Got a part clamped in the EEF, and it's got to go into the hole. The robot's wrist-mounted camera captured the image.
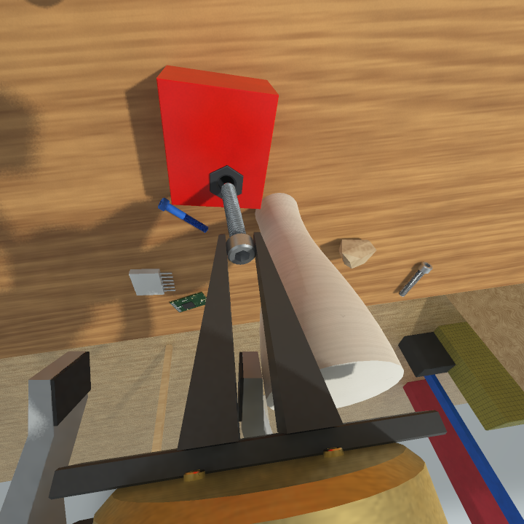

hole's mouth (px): (226, 184)
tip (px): (227, 188)
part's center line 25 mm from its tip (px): (233, 216)
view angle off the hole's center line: 27°
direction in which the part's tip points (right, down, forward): [-0.20, -0.75, 0.63]
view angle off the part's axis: 32°
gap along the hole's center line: 9 mm
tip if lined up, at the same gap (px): (227, 192)
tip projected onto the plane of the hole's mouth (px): (227, 181)
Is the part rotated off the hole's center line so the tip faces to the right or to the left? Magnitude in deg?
left, 4°
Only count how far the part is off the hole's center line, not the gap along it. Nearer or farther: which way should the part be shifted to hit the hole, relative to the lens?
Farther
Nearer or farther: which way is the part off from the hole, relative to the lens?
Nearer
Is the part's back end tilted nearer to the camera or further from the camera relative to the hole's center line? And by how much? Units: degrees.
further, 4°
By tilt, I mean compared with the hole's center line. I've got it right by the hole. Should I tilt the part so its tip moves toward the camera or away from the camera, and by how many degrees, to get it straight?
Tip away from the camera, 4°
